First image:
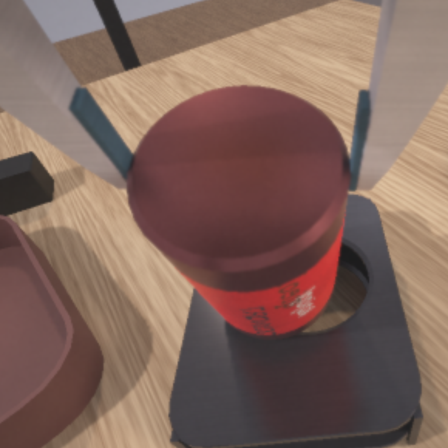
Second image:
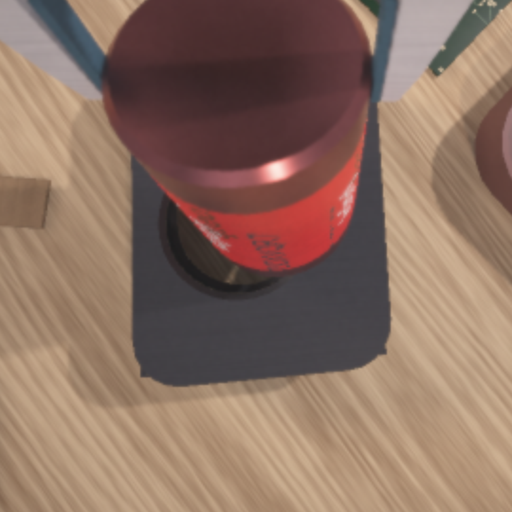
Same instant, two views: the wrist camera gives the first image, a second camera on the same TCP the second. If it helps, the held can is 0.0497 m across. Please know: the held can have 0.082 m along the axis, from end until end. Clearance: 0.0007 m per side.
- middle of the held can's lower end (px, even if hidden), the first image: (274, 279)
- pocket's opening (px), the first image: (310, 277)
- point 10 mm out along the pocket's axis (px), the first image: (307, 263)
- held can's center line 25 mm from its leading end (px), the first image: (267, 257)
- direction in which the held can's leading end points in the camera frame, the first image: [-0.01, 0.43, 0.90]
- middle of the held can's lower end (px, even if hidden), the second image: (280, 203)
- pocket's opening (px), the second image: (239, 219)
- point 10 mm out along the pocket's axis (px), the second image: (236, 220)
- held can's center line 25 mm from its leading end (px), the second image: (271, 175)
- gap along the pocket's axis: 0.79 cm
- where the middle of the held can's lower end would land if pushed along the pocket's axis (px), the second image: (280, 203)
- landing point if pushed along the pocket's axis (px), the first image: (277, 290)
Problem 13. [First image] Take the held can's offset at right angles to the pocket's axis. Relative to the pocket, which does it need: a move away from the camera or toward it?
away
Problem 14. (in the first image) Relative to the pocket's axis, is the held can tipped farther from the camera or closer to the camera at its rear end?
closer
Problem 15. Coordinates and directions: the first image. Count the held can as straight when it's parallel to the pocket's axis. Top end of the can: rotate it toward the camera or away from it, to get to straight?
Away
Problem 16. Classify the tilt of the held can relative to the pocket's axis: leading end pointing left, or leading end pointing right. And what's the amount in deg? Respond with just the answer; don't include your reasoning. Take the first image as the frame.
1° left
